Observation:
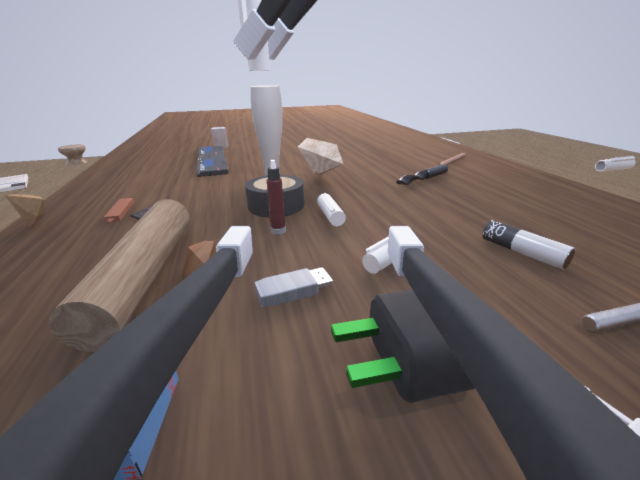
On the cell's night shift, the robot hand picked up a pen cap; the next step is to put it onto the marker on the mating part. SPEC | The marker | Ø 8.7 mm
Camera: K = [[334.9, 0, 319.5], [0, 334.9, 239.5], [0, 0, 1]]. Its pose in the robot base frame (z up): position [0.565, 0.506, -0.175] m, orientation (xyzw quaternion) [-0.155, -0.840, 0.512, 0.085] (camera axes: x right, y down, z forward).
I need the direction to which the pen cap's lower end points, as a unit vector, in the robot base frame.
[0.00, 0.00, -1.00]
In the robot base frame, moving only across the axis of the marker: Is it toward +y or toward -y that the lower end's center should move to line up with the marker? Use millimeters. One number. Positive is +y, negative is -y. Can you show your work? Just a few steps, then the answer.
Move to the right ≈ 3.5 mm, along [-0.98, 0.20, 0.00]
Move away from the viewer ≈ -0.5 mm, along [-0.20, -0.98, 0.00]
y: 3.5 × 0.2 + -0.5 × -0.98 = 1.2 mm
So: 1.2
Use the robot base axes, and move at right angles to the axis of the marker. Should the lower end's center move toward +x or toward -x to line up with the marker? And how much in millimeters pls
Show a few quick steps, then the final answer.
Move to the right ≈ 3.5 mm, along [-0.98, 0.20, 0.00]
Move away from the viewer ≈ -0.5 mm, along [-0.20, -0.98, 0.00]
x: 3.5 × -0.98 + -0.5 × -0.2 = -3.3 mm
So: -x, 3.3 mm
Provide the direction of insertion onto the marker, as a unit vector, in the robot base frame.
[0.00, 0.00, -1.00]
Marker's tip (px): x=272, y=160
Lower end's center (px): x=259, y=70
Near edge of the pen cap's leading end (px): x=259, y=70
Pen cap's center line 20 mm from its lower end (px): x=255, y=31
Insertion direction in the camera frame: [0.02, 0.89, 0.46]
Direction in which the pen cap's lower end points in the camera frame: [0.02, 0.89, 0.46]
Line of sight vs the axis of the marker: 76 degrees
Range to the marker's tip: 23.4 cm
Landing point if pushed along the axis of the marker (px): x=267, y=160
